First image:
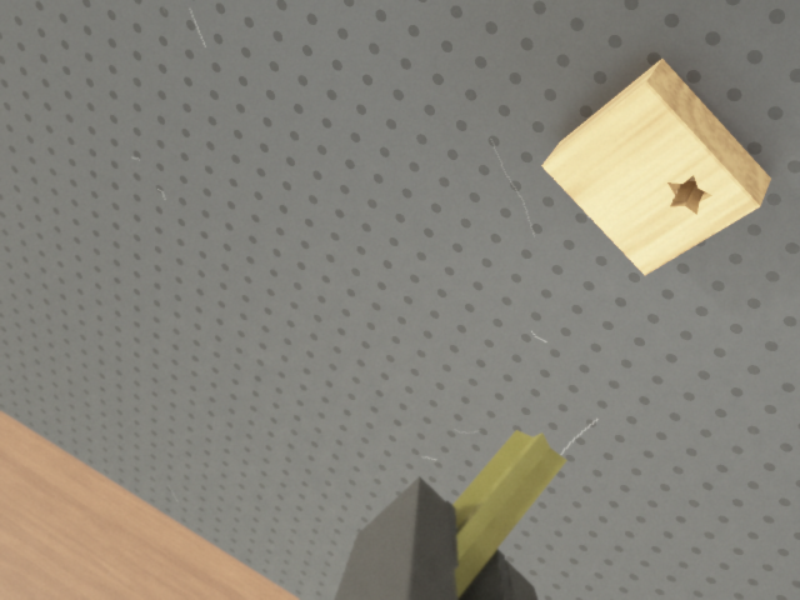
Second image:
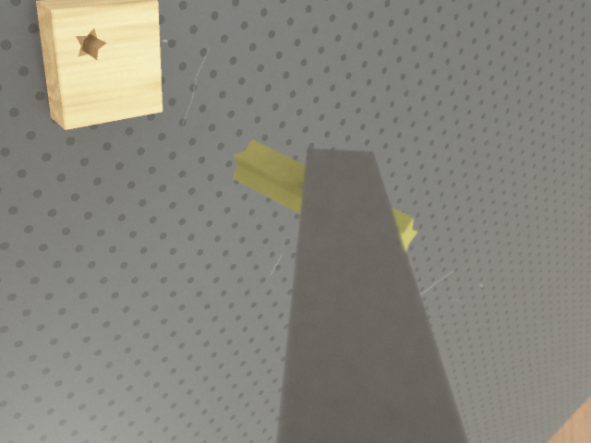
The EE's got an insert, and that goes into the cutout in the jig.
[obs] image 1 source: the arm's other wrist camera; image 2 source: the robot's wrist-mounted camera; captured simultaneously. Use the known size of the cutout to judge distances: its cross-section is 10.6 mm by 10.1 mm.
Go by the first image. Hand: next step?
Tilt the insert's back end 10° right and 11° closer to the camera, pivoting on its leading end. Move the insert 2.4 mm right and 2.1 mm farther from the camera. Then slide it straight in.
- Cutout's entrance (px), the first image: (687, 195)
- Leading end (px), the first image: (541, 450)
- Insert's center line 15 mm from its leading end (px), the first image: (487, 515)
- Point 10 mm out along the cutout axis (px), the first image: (676, 216)
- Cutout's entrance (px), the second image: (90, 44)
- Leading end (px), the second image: (246, 160)
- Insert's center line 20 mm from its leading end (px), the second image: (315, 196)
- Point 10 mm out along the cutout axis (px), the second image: (103, 53)
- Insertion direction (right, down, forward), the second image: [-0.60, -0.43, 0.68]
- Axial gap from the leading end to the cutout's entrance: 90.7 mm
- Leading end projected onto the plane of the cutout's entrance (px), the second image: (88, 54)
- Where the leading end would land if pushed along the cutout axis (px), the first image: (682, 183)
